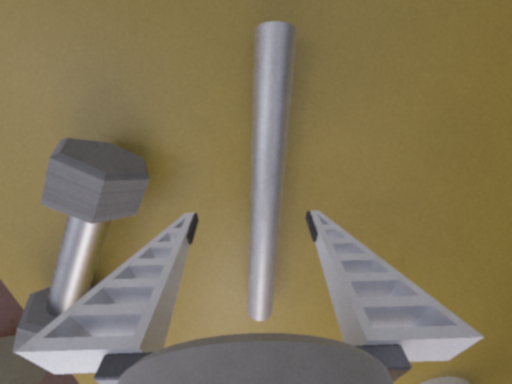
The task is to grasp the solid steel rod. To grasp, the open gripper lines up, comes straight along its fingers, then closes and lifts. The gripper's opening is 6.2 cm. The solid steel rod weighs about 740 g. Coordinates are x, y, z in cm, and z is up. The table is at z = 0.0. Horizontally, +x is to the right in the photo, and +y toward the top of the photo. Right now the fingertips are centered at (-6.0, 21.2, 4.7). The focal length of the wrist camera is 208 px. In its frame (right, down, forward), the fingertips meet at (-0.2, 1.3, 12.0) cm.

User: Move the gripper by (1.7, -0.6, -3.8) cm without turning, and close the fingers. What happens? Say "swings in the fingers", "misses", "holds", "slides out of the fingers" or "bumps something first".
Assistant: holds
